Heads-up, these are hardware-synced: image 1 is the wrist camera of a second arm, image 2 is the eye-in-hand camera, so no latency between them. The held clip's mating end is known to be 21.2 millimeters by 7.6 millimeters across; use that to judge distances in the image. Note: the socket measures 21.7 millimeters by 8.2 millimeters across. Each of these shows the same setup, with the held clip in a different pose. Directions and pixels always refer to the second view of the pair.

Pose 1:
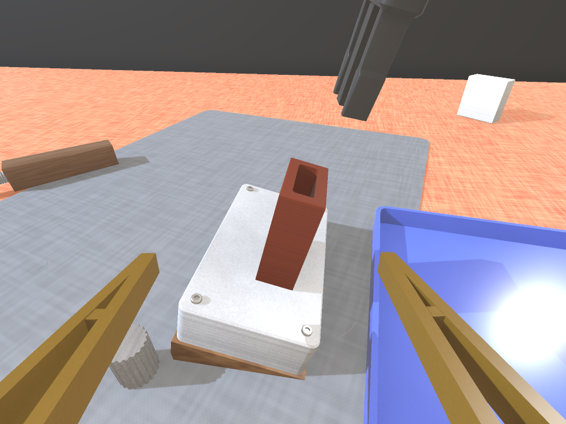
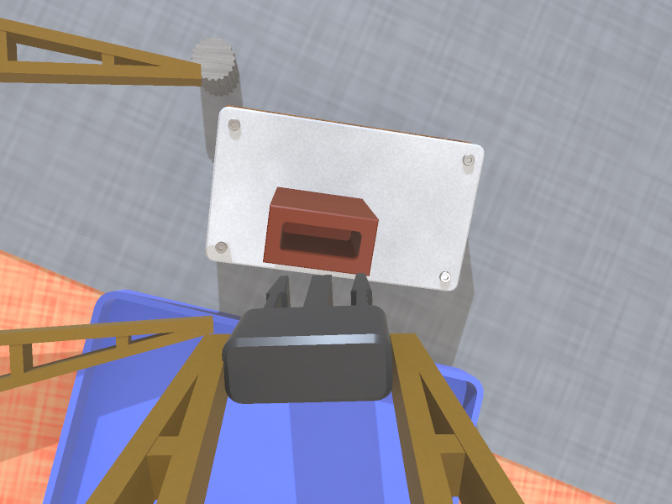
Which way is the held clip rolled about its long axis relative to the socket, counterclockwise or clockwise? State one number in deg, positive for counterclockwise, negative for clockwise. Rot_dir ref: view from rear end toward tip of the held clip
+11
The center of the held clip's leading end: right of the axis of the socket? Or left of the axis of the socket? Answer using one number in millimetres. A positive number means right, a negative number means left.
-0.4
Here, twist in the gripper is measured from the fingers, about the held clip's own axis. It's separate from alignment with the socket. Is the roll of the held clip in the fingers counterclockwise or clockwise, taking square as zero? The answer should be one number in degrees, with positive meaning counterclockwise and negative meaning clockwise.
+3
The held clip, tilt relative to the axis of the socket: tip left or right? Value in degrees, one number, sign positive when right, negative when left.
+5
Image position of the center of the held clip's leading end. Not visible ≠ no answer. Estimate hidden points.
(322, 291)
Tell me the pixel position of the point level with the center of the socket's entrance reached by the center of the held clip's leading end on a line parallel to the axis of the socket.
(319, 259)

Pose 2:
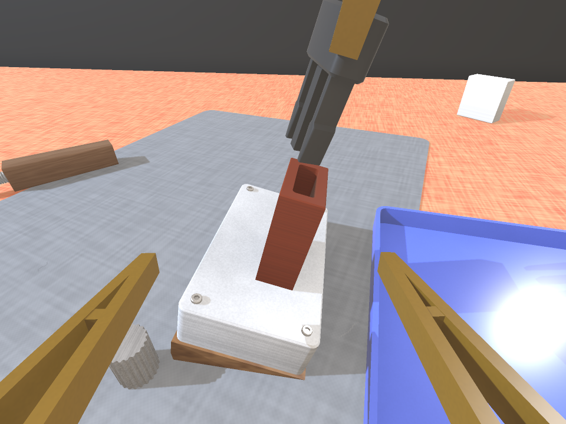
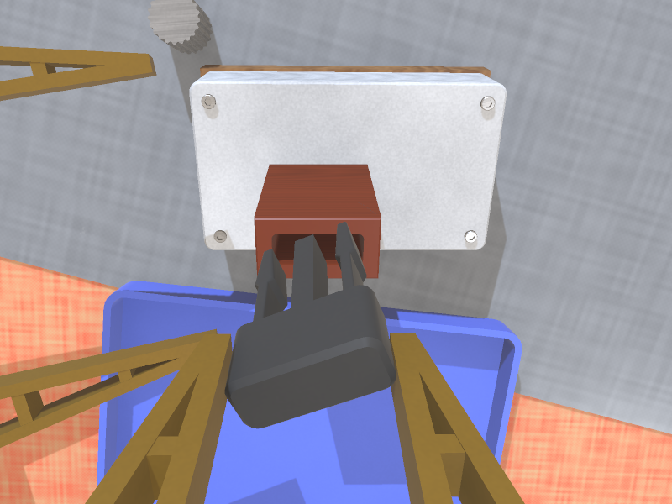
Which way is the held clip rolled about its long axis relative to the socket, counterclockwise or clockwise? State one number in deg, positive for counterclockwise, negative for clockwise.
+22
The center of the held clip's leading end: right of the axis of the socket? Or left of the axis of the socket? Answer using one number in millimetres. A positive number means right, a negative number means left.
-1.5
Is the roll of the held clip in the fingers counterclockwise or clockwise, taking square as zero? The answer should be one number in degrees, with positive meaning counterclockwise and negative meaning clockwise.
+22
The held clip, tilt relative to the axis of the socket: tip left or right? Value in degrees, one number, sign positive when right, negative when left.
-1
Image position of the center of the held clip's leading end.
(311, 251)
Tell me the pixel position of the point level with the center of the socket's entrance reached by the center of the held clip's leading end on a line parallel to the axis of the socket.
(311, 230)

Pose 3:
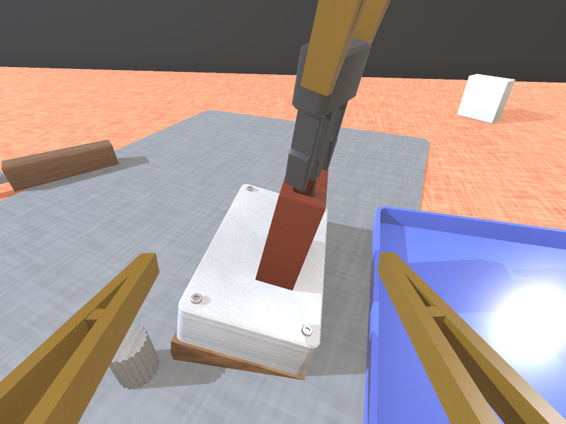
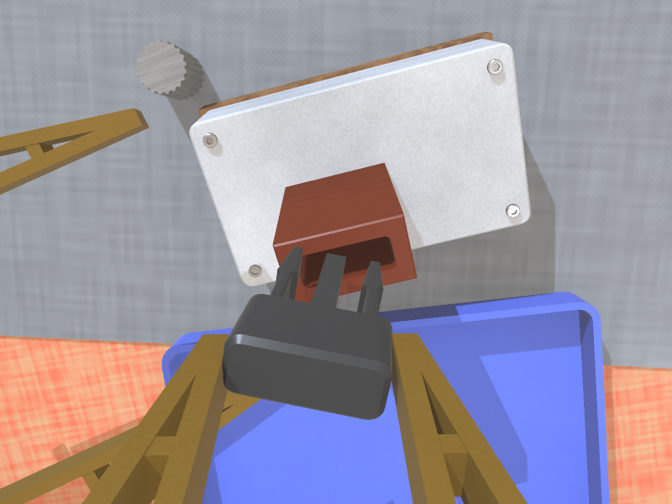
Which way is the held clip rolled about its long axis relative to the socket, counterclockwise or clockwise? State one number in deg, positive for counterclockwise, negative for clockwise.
-23
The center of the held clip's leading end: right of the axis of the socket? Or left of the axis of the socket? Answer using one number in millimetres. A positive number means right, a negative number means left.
-2.7
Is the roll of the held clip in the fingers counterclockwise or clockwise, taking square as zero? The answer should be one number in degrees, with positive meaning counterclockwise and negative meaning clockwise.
-9
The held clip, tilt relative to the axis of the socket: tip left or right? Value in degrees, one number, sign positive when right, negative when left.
+7
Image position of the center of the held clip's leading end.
(334, 269)
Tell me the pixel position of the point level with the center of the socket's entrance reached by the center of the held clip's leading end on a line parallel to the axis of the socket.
(333, 263)

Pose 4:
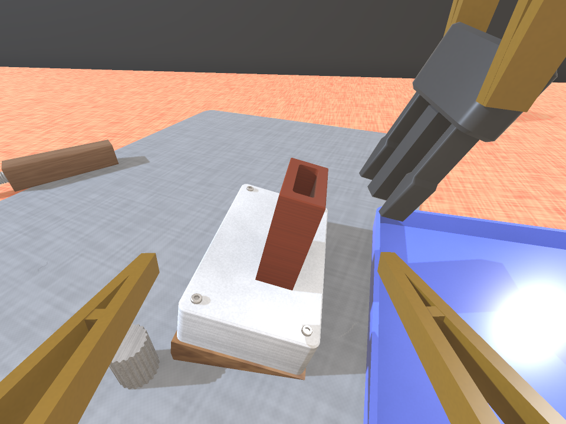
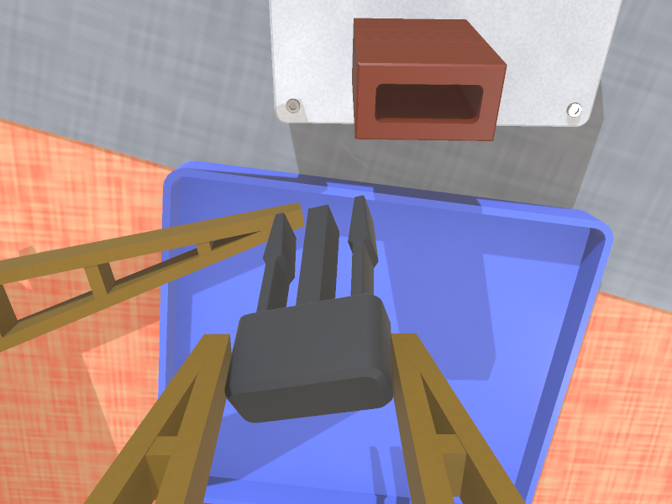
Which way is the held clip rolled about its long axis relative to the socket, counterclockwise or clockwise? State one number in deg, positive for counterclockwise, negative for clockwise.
+18
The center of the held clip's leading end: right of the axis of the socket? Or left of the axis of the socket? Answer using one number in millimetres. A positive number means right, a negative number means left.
-24.0
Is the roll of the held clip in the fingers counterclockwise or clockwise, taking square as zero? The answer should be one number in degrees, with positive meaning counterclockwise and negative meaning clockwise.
+19
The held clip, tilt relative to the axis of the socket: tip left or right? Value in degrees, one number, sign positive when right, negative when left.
+4
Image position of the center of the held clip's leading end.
(324, 218)
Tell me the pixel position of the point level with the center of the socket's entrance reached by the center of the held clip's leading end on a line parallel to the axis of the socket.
(325, 189)

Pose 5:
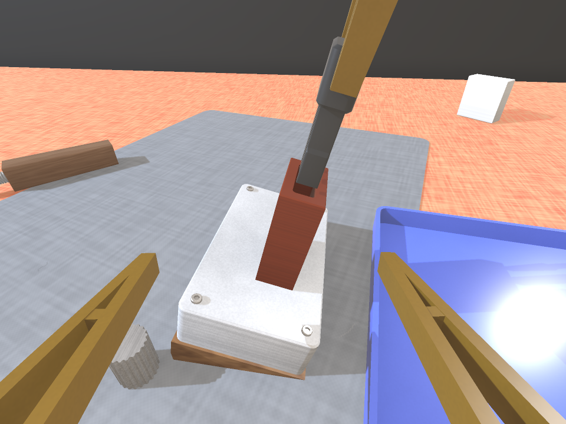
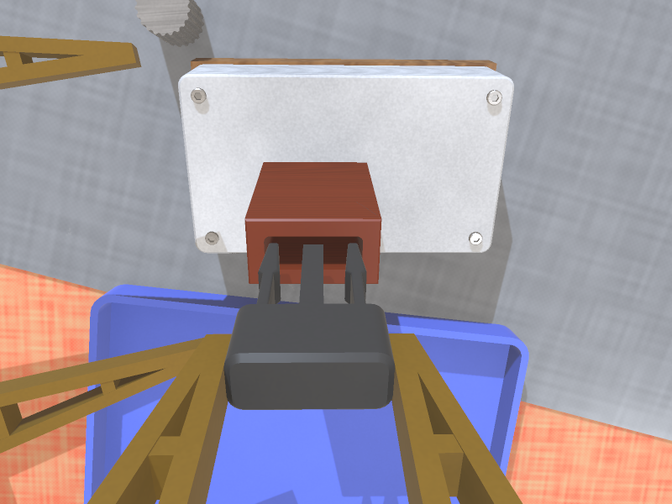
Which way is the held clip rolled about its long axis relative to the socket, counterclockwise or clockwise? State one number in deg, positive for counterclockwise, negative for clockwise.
0
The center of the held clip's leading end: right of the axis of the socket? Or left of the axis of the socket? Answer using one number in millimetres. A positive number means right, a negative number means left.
0.0
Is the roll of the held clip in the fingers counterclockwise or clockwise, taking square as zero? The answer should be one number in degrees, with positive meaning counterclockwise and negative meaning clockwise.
0
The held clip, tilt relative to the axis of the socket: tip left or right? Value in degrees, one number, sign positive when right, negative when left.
0
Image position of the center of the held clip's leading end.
(313, 259)
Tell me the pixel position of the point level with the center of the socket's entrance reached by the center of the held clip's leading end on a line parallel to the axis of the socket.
(313, 253)

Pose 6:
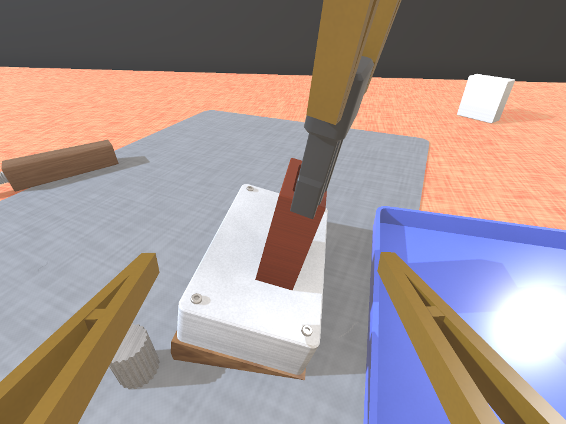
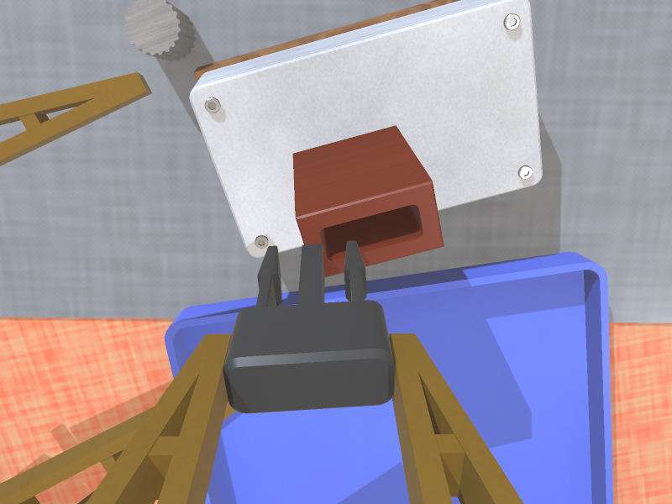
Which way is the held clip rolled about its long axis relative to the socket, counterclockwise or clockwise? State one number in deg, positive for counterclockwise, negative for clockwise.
-11
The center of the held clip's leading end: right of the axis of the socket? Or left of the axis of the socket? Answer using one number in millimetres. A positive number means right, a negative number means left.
-13.5
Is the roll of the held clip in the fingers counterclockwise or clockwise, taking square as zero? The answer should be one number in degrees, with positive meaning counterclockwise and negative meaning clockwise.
+4
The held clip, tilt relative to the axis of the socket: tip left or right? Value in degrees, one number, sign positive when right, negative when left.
+3
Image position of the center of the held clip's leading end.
(313, 259)
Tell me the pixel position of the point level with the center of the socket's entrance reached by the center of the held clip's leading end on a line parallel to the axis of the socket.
(313, 257)
